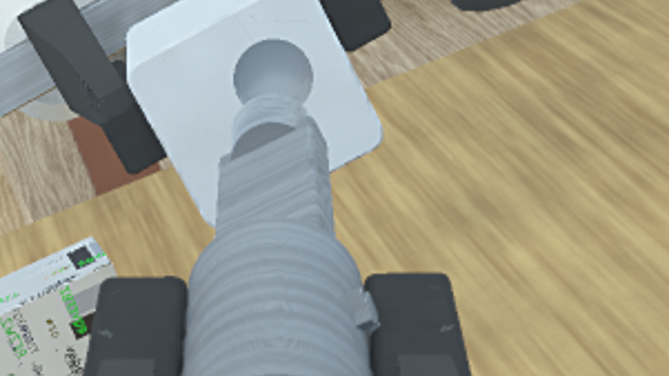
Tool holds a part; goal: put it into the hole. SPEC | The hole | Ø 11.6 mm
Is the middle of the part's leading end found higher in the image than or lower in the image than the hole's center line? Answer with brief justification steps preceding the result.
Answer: Tip at (272, 130), hole at (273, 78)
Gap along the axis ≈ 28.5 mm
Pushed straight in, it lands at (255, 85)
Its miss has a component of 5.9 px down in the image
Scale that way ≈ 6.84 px/mm
Offset = 5.9 / 6.84 = 0.9 mm
Answer: Lower

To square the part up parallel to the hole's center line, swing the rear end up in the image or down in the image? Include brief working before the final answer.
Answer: Tip at (272, 130)
50 mm back along its center line: (275, 311)
If it were straight, that would be at (316, 247)
The difference has a component of 64.9 px down in the image
At about 9.41 px/mm, that's 64.9 / 9.41 = 6.9 mm
Its rear end leans asin(6.9 / 50) = 8° that way, so its tip points up in the image
Answer: Up

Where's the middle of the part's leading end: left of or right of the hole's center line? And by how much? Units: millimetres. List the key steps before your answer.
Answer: Tip at (272, 130), hole at (273, 78)
Gap along the axis ≈ 28.5 mm
Pushed straight in, it lands at (255, 85)
Its miss has a component of 17.7 px left
Scale that way ≈ 6.89 px/mm
Offset = 17.7 / 6.89 = 2.6 mm
Answer: Left, 2.6 mm
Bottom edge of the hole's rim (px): (273, 118)
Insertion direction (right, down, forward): [-0.10, -0.33, 0.94]
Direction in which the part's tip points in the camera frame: [-0.02, -0.46, 0.89]
